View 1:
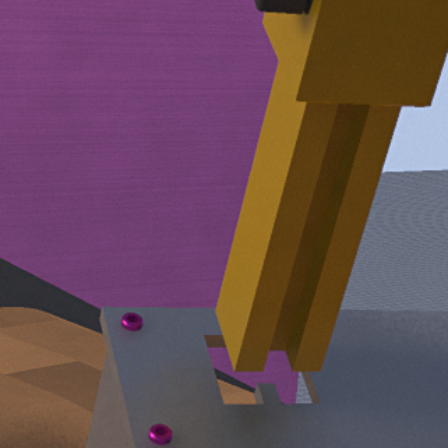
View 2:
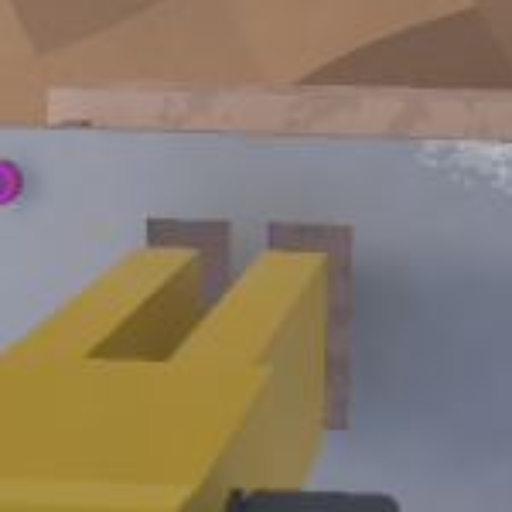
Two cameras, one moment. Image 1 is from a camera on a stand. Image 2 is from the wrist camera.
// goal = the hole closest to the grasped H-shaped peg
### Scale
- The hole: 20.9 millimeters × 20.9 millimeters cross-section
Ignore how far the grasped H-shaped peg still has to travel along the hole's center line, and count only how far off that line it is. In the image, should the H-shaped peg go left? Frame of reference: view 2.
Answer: No

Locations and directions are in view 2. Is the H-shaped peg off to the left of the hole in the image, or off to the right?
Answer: It's off to the left.

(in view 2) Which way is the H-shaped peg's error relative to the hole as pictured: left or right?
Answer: Left
